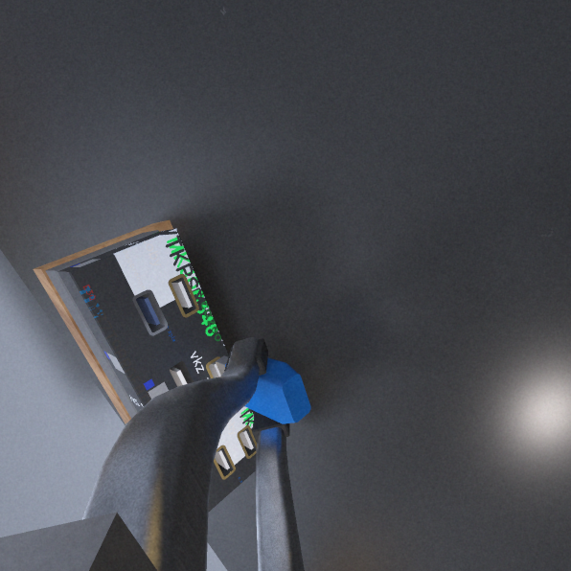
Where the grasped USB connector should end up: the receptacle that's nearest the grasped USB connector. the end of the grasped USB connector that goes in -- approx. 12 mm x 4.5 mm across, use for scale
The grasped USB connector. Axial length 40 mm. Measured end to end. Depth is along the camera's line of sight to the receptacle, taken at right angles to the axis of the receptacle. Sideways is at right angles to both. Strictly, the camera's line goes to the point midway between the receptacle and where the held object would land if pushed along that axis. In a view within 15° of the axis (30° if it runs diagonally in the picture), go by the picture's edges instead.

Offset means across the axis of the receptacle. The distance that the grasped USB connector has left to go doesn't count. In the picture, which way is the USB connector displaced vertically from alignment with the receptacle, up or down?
Up
